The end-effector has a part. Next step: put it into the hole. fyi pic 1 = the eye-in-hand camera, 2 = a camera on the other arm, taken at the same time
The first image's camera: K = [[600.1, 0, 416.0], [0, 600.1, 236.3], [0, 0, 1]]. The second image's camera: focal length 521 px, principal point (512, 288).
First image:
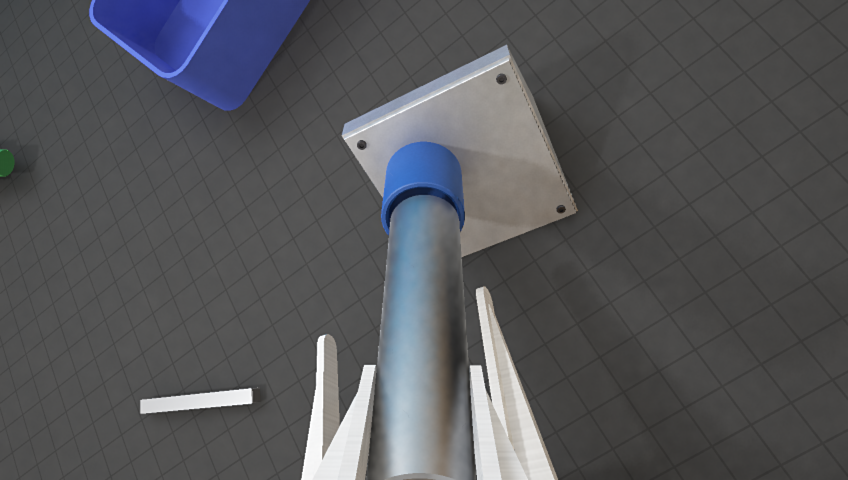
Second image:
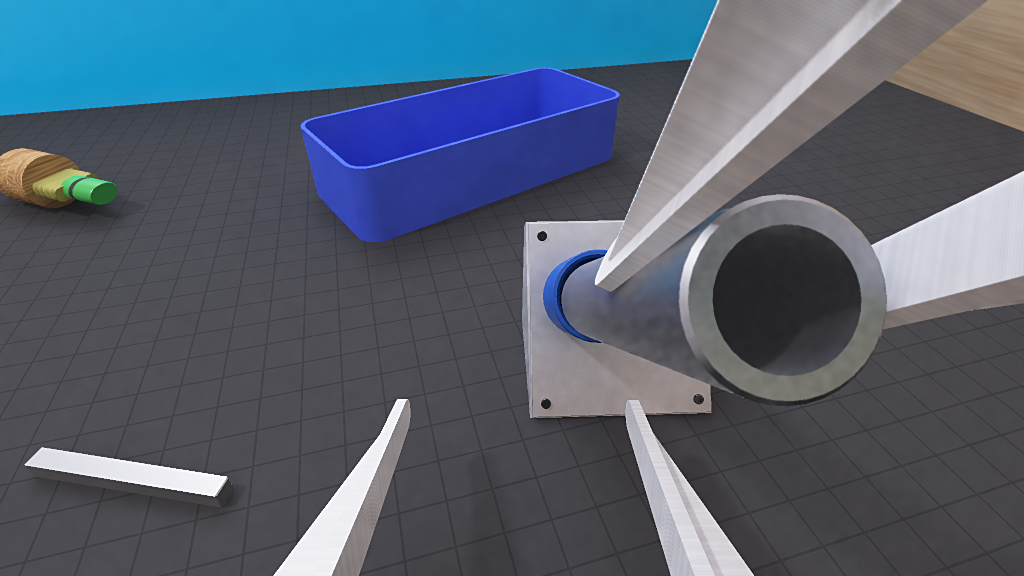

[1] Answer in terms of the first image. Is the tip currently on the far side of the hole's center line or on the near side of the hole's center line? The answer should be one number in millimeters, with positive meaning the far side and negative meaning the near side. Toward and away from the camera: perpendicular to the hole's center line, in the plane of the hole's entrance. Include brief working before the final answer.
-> Tip at (424, 223), hole at (422, 218)
Gap along the axis ≈ 2.1 mm
Pushed straight in, it lands at (424, 220)
Its miss has a component of 2.4 px to the far side
Scale that way ≈ 2.11 px/mm
Offset = 2.4 / 2.11 = 1.1 mm
Final answer: 1.1

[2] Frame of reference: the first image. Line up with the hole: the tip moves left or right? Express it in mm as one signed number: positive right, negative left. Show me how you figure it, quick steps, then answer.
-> Tip at (424, 223), hole at (422, 218)
Gap along the axis ≈ 2.1 mm
Pushed straight in, it lands at (424, 220)
Its miss has a component of 1.8 px right
Scale that way ≈ 2.58 px/mm
Offset = 1.8 / 2.58 = 0.7 mm
Final answer: -0.7
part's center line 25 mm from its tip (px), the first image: (424, 265)
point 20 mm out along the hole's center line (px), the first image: (422, 250)
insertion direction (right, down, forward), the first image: [0.02, -0.60, 0.80]
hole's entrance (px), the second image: (598, 295)
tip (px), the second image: (600, 299)
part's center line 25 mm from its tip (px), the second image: (617, 299)
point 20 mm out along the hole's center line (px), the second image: (611, 295)
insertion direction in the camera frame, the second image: [-0.04, 0.02, 1.00]
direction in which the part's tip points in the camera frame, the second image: [-0.04, 0.02, 1.00]
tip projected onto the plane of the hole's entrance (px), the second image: (598, 299)

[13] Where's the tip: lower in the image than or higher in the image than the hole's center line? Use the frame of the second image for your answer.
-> lower

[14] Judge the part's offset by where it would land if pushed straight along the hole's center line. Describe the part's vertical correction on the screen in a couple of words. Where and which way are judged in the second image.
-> Move it up

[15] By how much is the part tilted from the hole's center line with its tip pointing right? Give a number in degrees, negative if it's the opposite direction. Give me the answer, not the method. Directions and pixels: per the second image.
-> 0
